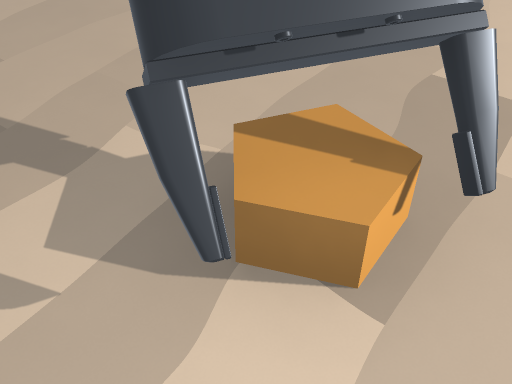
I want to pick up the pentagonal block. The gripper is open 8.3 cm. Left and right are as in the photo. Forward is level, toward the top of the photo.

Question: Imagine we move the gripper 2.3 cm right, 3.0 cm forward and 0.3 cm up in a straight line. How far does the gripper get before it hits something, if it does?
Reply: About 1.7 cm
